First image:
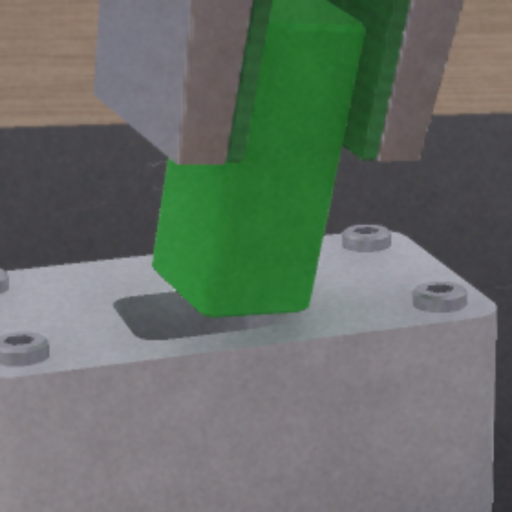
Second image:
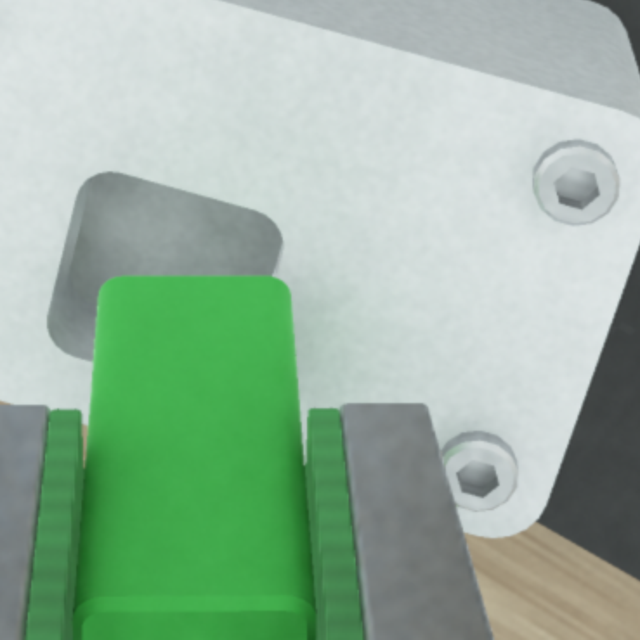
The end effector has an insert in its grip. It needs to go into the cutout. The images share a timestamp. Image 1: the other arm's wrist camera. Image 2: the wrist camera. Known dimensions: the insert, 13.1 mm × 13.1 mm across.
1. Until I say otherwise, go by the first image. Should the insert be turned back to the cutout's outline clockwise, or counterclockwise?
clockwise
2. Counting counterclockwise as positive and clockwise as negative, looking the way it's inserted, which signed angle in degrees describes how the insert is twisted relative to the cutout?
13.0°
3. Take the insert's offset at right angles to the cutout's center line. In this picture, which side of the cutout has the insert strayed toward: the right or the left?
It has strayed toward the right.
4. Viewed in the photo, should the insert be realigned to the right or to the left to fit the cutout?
Left
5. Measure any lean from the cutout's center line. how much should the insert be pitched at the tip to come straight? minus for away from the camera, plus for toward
+5.5°
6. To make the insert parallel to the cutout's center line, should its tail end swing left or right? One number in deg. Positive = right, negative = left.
-11.5
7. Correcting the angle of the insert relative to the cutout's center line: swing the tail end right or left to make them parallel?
left
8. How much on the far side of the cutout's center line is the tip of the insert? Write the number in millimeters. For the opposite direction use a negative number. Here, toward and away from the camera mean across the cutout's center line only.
-2
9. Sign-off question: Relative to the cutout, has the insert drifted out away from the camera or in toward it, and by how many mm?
In toward the camera, 2 mm
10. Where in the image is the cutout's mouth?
[193, 311]
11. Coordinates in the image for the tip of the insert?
[229, 289]
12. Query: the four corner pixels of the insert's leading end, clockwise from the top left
[152, 268], [251, 263], [307, 311], [205, 318]
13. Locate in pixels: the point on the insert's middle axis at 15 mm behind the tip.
[254, 152]
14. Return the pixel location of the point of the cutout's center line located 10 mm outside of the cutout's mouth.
[188, 218]
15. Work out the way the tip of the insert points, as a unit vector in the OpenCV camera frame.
[-0.19, 0.85, 0.50]
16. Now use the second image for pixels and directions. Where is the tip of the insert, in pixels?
[194, 348]
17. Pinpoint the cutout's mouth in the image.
[163, 285]
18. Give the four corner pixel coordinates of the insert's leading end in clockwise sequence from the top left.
[106, 277], [283, 277], [279, 415], [110, 416]
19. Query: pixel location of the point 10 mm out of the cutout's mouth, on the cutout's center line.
[140, 352]
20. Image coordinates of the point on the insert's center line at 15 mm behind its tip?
[194, 499]
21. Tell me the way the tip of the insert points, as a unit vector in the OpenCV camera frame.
[-0.02, -0.46, 0.89]
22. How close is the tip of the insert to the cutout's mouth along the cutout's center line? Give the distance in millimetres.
3 mm
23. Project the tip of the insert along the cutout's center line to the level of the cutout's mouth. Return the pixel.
[200, 329]
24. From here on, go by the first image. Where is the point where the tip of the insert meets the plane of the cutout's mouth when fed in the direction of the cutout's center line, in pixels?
[230, 315]
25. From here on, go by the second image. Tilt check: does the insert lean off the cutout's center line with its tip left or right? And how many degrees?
10.1° left
